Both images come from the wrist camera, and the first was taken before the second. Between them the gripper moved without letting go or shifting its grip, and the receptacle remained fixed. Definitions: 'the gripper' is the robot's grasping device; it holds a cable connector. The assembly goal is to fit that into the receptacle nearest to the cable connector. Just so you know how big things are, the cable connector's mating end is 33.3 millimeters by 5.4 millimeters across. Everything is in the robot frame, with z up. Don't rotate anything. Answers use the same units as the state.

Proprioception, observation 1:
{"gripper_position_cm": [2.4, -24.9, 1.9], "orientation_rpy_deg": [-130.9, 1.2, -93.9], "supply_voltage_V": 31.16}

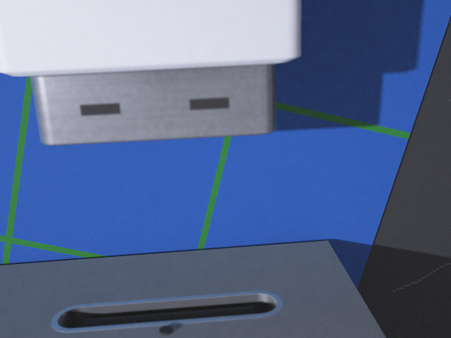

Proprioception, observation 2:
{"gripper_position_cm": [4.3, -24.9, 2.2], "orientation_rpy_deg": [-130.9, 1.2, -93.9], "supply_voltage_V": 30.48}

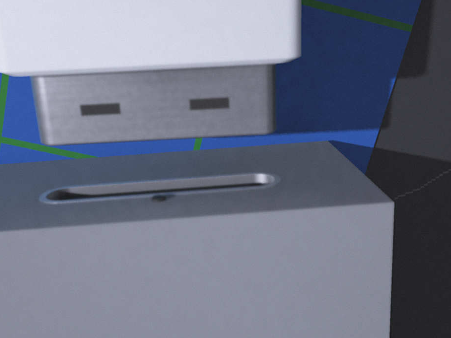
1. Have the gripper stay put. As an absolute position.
[4.3, -24.9, 2.2]
